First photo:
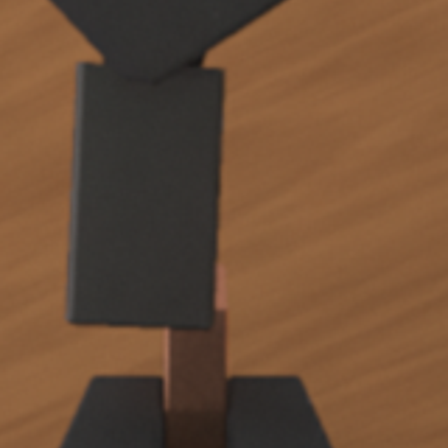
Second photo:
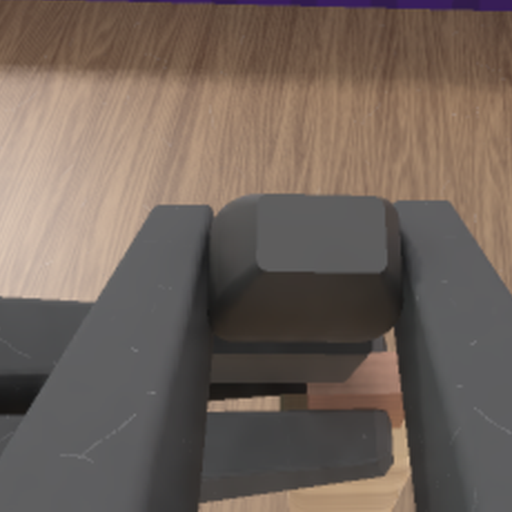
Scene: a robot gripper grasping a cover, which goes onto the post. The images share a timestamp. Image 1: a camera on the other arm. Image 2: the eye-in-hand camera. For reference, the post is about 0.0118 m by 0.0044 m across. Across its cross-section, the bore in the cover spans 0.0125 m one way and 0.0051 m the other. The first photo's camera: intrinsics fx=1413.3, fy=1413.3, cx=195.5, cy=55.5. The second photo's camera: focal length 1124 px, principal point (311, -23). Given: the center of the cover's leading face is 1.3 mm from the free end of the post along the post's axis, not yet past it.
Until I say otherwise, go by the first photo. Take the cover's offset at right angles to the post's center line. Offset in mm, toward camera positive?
9.5 mm
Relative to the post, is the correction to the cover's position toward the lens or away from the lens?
Away from the lens
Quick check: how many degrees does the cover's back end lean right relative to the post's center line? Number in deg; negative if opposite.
3
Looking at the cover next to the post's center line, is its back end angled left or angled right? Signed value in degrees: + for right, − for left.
3
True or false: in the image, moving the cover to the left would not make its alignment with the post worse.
False
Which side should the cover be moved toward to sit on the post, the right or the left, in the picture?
right
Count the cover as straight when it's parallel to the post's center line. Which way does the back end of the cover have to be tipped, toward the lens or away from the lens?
Toward the lens
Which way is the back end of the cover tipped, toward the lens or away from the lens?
Away from the lens
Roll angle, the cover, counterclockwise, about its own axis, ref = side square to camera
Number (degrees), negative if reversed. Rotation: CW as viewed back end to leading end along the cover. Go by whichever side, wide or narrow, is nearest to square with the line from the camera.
-2
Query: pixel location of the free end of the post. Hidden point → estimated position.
(195, 285)
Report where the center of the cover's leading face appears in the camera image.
(143, 306)
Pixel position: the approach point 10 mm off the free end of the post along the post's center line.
(195, 152)
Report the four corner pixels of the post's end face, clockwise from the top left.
(167, 264), (224, 264), (227, 308), (164, 308)
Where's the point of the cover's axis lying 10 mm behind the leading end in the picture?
(150, 157)
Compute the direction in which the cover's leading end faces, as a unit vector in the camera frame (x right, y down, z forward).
[-0.04, 1.00, -0.01]
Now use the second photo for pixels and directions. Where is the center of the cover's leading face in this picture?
(273, 339)
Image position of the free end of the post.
(359, 373)
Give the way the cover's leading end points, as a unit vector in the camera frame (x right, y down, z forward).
[-0.12, 0.49, 0.86]
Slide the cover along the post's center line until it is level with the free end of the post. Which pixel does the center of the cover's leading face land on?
(273, 342)
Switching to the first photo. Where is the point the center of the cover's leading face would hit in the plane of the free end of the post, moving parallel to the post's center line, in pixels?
(143, 324)
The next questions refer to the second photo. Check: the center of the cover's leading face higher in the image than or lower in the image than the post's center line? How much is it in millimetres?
higher, 3.3 mm
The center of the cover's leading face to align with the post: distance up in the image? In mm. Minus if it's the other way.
-3.3
